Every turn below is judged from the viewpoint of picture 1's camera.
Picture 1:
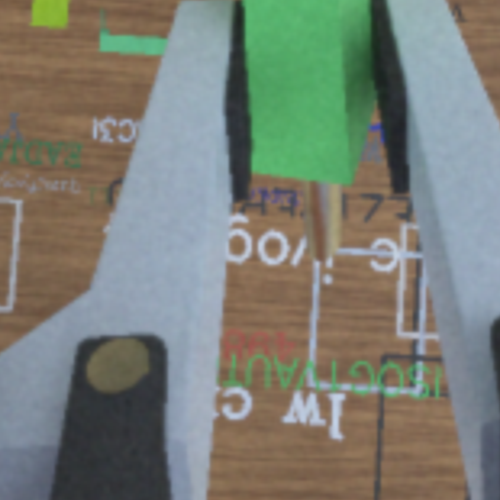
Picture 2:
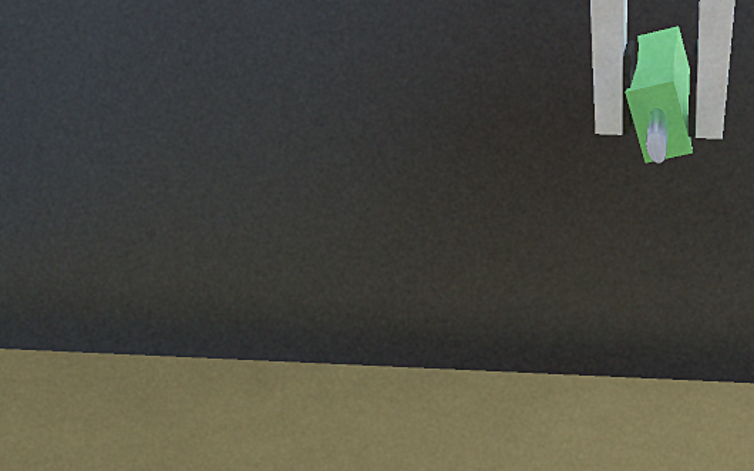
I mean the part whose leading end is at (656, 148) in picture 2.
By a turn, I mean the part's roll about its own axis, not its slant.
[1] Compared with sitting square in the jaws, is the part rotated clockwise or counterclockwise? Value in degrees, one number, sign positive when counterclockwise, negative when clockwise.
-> -16
